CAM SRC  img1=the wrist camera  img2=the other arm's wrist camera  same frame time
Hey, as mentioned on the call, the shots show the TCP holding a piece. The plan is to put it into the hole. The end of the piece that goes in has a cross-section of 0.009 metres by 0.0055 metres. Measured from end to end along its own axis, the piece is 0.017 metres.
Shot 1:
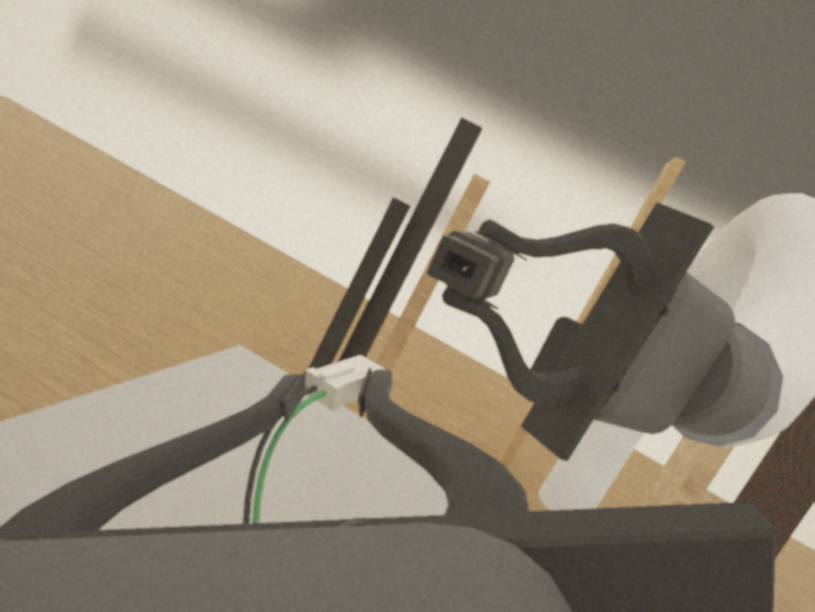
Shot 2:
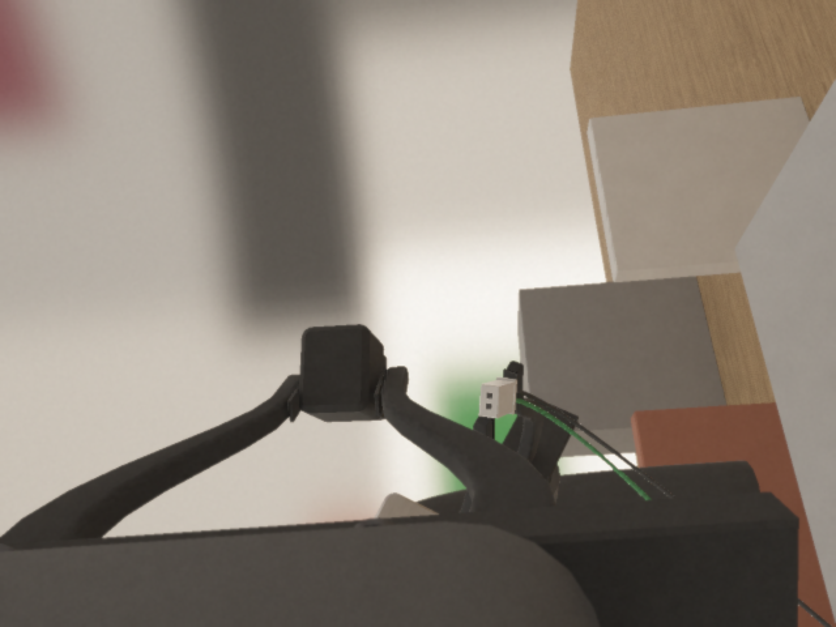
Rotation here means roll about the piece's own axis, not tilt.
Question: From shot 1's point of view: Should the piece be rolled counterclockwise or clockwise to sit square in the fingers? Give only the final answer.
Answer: Counterclockwise

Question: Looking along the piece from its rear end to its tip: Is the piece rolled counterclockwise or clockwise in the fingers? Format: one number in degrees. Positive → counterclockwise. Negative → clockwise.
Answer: -16.5

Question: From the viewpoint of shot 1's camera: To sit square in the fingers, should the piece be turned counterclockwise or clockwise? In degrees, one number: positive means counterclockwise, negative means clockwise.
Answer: 16.5

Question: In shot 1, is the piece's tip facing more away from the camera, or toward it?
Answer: Away

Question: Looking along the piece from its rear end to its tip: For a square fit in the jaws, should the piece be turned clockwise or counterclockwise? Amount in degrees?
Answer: Counterclockwise, 16.5°
